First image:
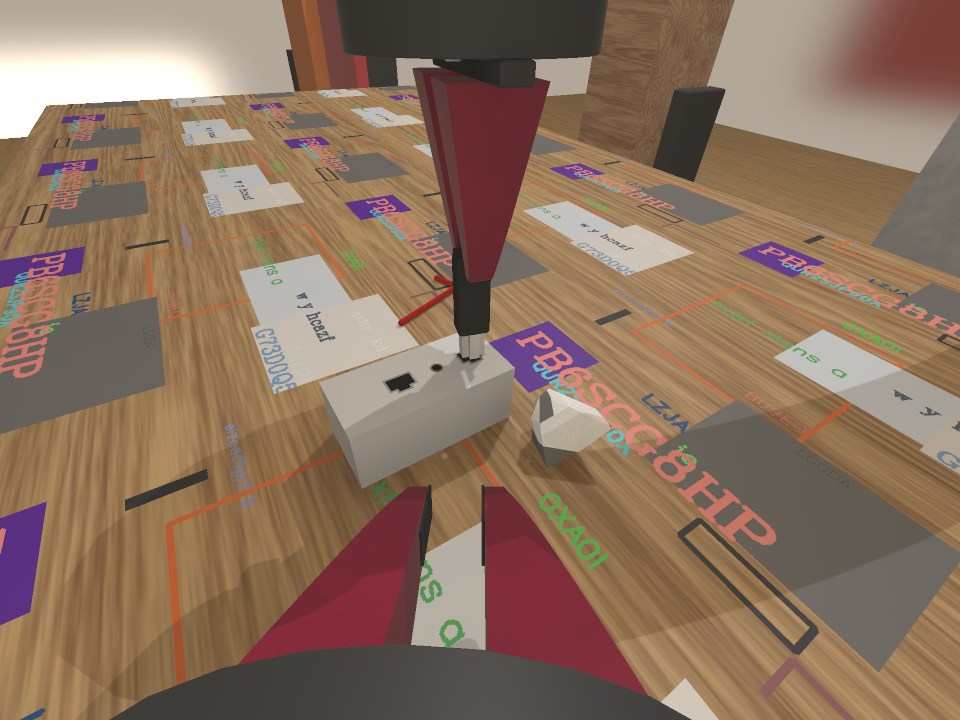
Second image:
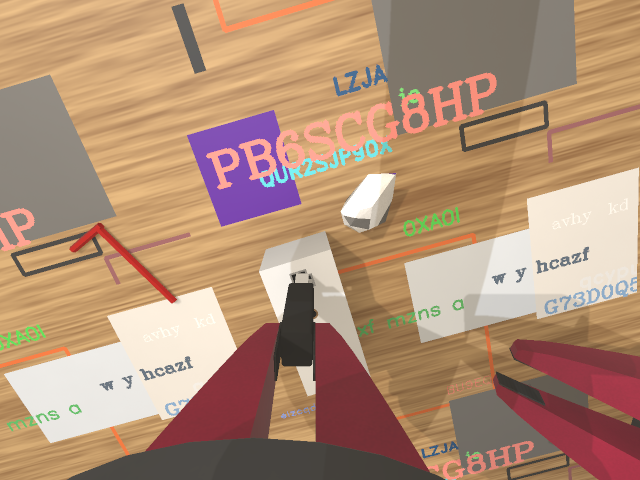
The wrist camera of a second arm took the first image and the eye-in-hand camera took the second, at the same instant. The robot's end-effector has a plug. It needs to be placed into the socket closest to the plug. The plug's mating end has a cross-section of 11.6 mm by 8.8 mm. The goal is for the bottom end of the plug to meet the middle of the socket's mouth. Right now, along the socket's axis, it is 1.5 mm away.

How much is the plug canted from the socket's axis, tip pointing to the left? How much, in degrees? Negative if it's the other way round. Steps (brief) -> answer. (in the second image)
Tip at (302, 283)
50 mm back along its center line: (297, 340)
If it were straight, that would be at (304, 339)
The difference has a component of 6.7 px to the left
At about 2.62 px/mm, that's 6.7 / 2.62 = 2.6 mm
Its rear end leans asin(2.6 / 50) = 3° that way, so its tip points to the right
Answer: -3
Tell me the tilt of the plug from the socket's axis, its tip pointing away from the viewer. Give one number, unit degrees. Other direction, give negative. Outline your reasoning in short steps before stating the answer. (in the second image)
Tip at (302, 283)
50 mm back along its center line: (297, 340)
If it were straight, that would be at (304, 339)
The difference has a component of 1.5 px away from the viewer
At about 2.27 px/mm, that's 1.5 / 2.27 = 0.7 mm
Its rear end leans asin(0.7 / 50) = 1° that way, so its tip points toward the viewer
Answer: -1
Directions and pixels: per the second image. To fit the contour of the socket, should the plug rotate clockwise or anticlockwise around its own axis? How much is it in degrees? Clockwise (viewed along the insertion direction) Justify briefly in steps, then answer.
Across its tip, its midline runs from (294, 283) to (310, 283)
Matched to the socket, that would run from (294, 285) to (310, 280)
So it's rolled about 17° clockwise
Answer: 17 degrees anticlockwise
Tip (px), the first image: (471, 352)
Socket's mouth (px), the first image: (470, 354)
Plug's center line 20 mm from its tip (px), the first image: (471, 319)
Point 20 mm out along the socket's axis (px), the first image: (471, 323)
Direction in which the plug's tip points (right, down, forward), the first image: [-0.01, 0.79, 0.62]
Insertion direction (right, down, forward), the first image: [-0.03, 0.76, 0.65]
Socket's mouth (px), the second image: (301, 283)
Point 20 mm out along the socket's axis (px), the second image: (301, 301)
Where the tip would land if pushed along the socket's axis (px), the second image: (302, 282)
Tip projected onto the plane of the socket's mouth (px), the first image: (471, 354)
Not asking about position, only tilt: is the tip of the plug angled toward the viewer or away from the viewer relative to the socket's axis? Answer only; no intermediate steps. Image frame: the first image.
Toward
